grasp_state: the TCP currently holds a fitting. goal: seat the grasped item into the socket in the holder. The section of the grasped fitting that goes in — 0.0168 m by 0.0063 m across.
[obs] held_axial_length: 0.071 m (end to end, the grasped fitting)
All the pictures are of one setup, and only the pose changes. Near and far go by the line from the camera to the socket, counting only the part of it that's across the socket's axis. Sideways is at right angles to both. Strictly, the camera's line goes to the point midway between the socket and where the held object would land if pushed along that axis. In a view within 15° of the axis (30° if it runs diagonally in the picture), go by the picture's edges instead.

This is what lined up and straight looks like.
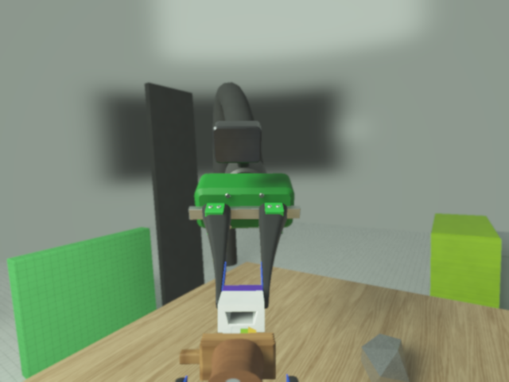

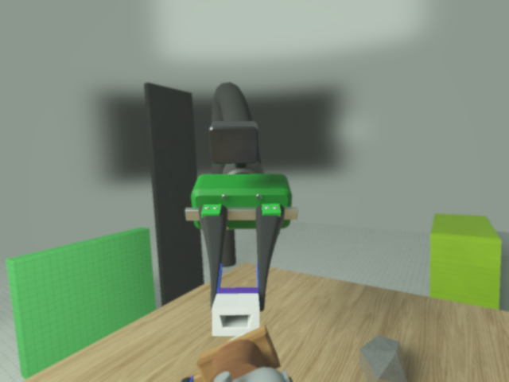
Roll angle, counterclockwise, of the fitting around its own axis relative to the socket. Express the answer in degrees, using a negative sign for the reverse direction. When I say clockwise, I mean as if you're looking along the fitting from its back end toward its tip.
22
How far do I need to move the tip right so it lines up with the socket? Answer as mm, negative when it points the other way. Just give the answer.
-3.0

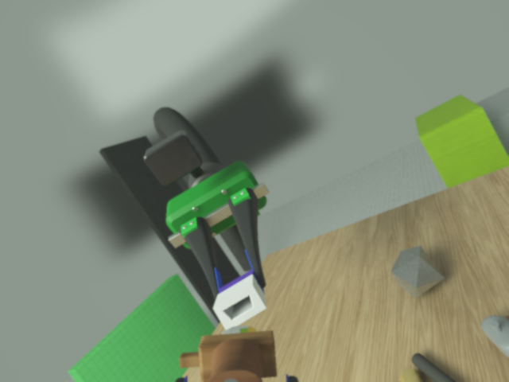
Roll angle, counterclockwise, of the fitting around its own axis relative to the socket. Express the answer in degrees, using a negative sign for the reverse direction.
-26
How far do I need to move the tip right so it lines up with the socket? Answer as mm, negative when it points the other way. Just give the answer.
-1.5

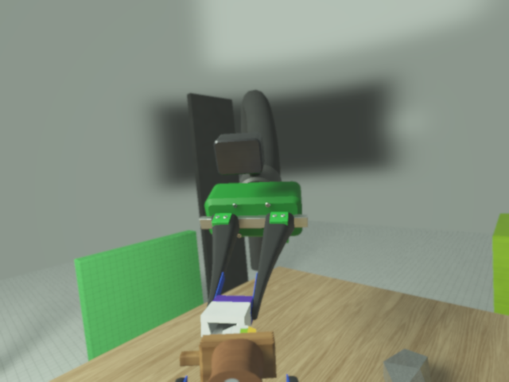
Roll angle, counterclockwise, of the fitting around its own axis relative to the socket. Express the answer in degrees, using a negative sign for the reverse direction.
1
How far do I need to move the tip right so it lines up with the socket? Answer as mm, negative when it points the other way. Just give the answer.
-8.6

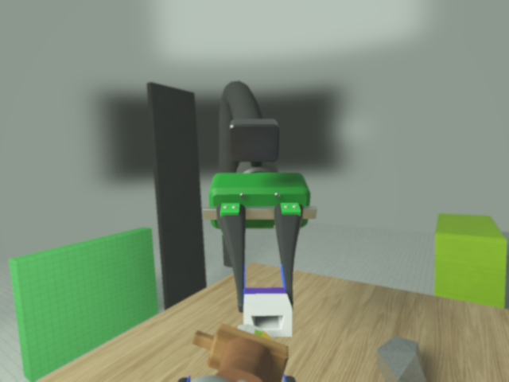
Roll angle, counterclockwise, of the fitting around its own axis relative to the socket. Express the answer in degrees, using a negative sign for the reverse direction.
-17
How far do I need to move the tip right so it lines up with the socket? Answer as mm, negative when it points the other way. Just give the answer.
7.6

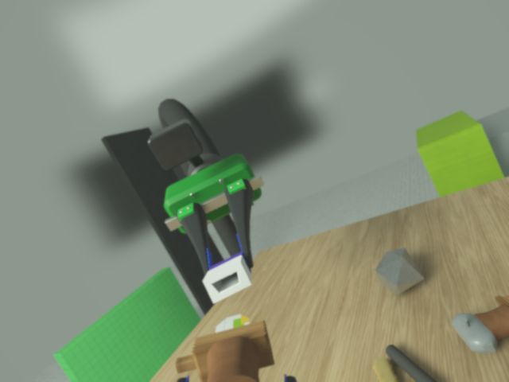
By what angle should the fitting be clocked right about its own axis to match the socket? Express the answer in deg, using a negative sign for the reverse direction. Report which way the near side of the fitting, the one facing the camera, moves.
-13
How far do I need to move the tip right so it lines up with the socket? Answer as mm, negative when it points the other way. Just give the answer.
-7.9

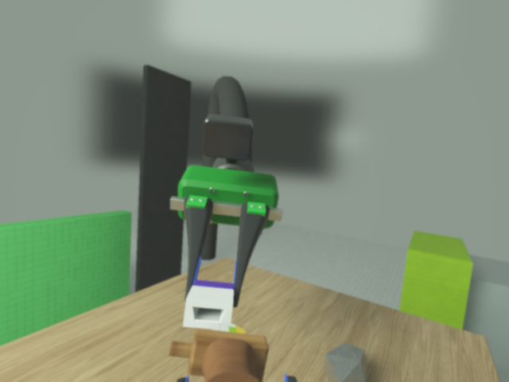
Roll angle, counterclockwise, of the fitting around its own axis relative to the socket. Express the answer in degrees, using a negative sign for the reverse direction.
-4
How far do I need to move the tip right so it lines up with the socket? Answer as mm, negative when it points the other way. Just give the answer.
-10.9

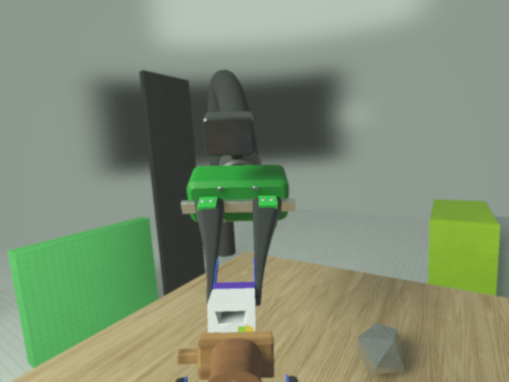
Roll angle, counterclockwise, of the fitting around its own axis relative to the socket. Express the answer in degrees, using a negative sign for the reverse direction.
-1
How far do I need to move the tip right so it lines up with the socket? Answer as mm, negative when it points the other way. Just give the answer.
-3.9
